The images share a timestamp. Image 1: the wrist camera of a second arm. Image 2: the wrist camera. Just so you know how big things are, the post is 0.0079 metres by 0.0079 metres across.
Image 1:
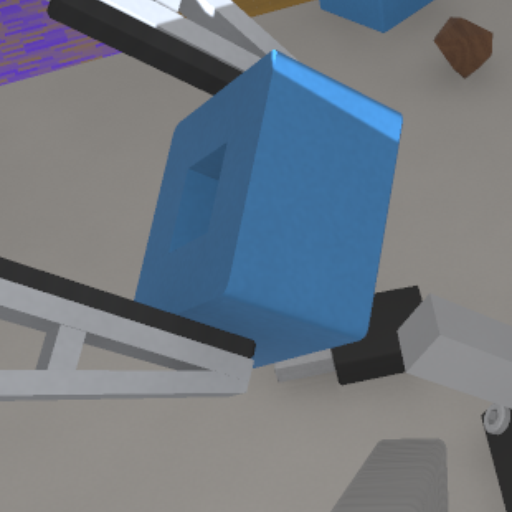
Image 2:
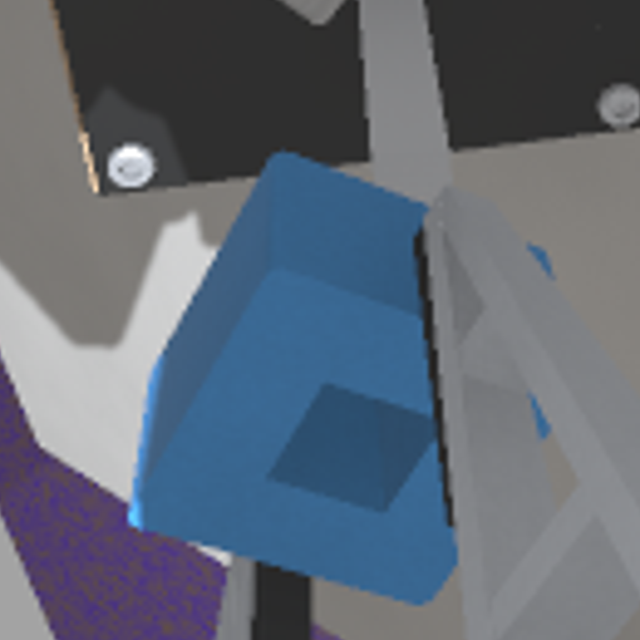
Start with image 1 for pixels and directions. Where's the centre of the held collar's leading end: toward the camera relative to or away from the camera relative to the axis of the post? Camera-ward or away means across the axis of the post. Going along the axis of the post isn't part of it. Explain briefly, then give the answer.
Image 1: leading end at (324, 247), post at (417, 332)
Image 2: leading end at (349, 315), post at (413, 183)
Let g be the gap along the axis, d the offset away from image 1's camera, and s the offset downward in image 1
s ≈ -5.7 mm
In image 1 it looks 13.7 mm out along the axis: 0.87 g + 0.5 d + 0.01 s = 13.7
In image 2 it looks -7.1 mm across the axis (right is positive): 0.57 d + 0.82 s = -7.1
Solving: g = 18.3 mm, d = -4.3 mm
Answer: Toward
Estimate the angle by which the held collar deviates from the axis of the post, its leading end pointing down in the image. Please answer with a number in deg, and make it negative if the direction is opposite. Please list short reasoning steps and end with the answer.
Leading end at (324, 247)
10 mm back along its center line: (247, 217)
If it were straight, that would be at (247, 215)
The difference has a component of 2.1 px down in the image
At about 8.95 px/mm, that's 2.1 / 8.95 = 0.2 mm
Its rear end leans asin(0.2 / 10) = 1° that way, so its leading end points up in the image
Answer: -1
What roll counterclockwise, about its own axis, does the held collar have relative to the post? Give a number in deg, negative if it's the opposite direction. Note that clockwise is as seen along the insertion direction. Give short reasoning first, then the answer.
Across its leading end, its midline runs from (304, 356) to (343, 145)
Matched to the post, that would run from (340, 329) to (311, 177)
So it's rolled about 33° clockwise
Answer: -33
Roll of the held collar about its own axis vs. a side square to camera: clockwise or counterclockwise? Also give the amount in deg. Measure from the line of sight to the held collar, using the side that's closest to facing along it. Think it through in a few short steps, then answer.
Across its leading end, its midline runs from (304, 356) to (343, 145)
Square to the camera, that would run from (285, 353) to (364, 140)
So it's rolled about 22° counterclockwise
Answer: 22° counterclockwise
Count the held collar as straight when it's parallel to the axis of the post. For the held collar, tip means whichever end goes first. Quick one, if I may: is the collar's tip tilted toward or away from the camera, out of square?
Away
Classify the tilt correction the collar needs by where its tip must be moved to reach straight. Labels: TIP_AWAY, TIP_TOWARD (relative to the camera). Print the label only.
TIP_TOWARD
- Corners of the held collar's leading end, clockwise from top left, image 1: (290, 174), (406, 110), (368, 339), (252, 370)
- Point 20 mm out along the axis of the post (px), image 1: (282, 281)
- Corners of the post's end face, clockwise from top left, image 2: (371, 156), (449, 146), (454, 209), (378, 219)
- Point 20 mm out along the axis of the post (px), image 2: (431, 319)
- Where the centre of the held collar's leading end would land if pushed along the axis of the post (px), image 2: (343, 191)
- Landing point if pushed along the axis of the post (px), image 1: (449, 298)
